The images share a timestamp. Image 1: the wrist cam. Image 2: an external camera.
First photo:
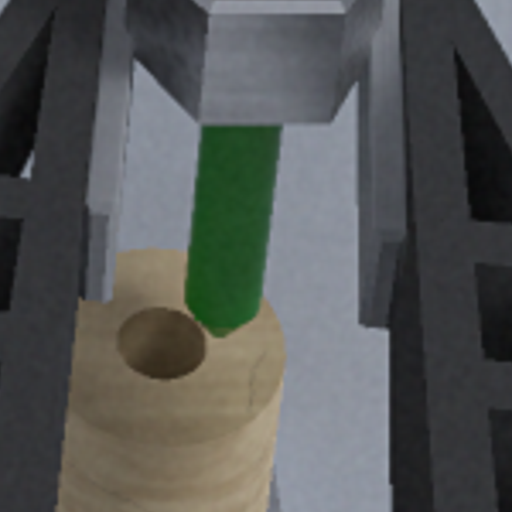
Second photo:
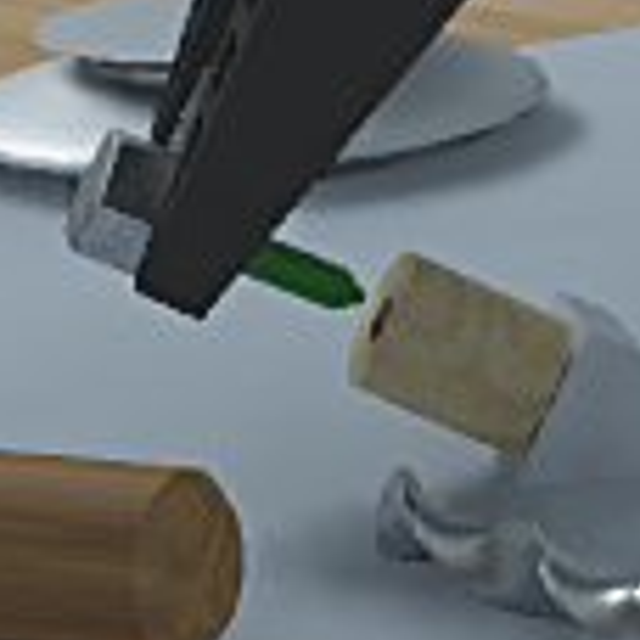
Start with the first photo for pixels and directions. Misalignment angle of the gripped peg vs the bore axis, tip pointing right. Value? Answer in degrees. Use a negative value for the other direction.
0
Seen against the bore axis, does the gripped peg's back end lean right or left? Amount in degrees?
0°
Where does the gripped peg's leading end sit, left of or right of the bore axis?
right
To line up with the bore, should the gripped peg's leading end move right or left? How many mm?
left, 3.3 mm
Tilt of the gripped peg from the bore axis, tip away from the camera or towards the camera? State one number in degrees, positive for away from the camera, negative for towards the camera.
-2
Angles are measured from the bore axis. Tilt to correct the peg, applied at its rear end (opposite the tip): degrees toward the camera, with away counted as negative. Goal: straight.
2°
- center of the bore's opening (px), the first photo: (162, 343)
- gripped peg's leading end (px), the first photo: (218, 331)
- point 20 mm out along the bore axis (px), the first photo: (183, 97)
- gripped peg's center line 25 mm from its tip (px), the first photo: (255, 4)
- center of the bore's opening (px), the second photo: (381, 318)
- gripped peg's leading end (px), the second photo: (364, 299)
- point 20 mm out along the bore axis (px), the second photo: (199, 238)
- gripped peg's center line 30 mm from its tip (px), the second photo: (89, 187)
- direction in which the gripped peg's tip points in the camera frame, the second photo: [0.92, 0.38, 0.07]
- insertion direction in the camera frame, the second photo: [0.91, 0.40, 0.08]
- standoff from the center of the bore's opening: 1.6 mm
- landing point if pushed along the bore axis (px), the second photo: (378, 305)
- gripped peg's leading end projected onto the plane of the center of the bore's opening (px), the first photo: (216, 349)
